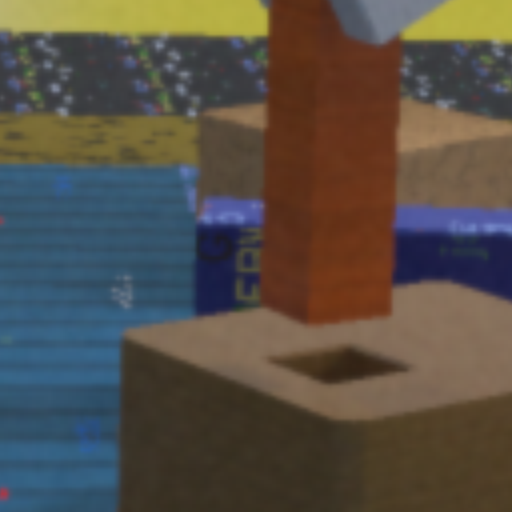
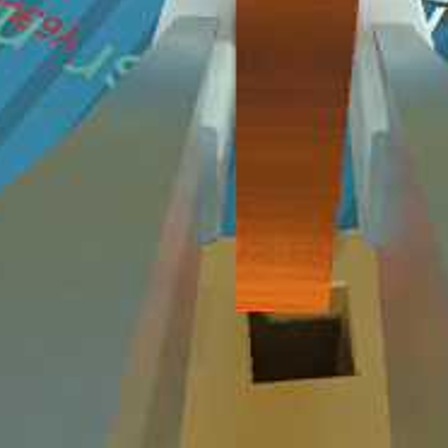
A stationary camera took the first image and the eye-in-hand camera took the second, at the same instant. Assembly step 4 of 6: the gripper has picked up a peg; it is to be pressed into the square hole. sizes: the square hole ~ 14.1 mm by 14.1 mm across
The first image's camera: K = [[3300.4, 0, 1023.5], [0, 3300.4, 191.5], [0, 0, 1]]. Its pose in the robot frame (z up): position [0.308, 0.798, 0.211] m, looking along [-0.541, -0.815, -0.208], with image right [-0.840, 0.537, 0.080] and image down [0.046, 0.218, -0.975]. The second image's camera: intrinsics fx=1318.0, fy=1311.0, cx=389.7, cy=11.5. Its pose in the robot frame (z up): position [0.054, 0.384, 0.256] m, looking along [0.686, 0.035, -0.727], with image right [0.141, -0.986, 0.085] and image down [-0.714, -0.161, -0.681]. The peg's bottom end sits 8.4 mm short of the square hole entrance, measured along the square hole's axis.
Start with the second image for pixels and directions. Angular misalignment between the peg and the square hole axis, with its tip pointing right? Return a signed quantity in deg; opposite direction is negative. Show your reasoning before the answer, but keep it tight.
Tip at (283, 272)
50 mm back along its center line: (294, 29)
If it were straight, that would be at (294, 29)
The difference has a component of 0.0 px left
At about 9.11 px/mm, that's 0.0 / 9.11 = 0.0 mm
Its upper end leans asin(0.0 / 50) = 0° that way
=> 0
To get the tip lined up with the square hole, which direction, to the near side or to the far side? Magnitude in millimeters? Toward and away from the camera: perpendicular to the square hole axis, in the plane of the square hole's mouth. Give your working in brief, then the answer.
The second image: tip at (283, 272), square hole at (300, 331)
The first image: tip at (325, 310), square hole at (340, 363)
Let g be the gap along the axis, d the offset away from the second image's camera, and s the offset to the right in the second image
s ≈ -2.9 mm
In the second image it looks 7.8 mm out along the axis: 0.49 g + 0.87 d + 0.01 s = 7.8
In the first image it looks 6.9 mm out along the axis: 0.96 g - 0.13 d + 0.23 s = 6.9
Solving: g = 8.5 mm, d = 4.2 mm
=> near side, 4.2 mm
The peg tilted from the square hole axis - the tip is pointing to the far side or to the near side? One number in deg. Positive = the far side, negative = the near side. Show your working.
Tip at (283, 272)
50 mm back along its center line: (294, 29)
If it were straight, that would be at (294, 29)
The difference has a component of 0.0 px to the near side
At about 6.7 px/mm, that's 0.0 / 6.7 = 0.0 mm
Its upper end leans asin(0.0 / 50) = 0° that way
=> 0
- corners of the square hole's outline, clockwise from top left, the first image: (264, 358), (350, 344), (415, 368), (329, 383)
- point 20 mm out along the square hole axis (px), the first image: (346, 217)
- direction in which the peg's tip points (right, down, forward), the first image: [-0.08, 0.97, 0.21]
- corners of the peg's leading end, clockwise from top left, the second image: (239, 233), (328, 235), (327, 312), (235, 311)
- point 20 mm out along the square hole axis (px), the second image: (305, 253)
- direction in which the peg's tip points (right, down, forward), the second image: [-0.09, 0.68, 0.73]
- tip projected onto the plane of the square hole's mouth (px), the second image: (281, 303)
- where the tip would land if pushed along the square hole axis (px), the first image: (322, 372)
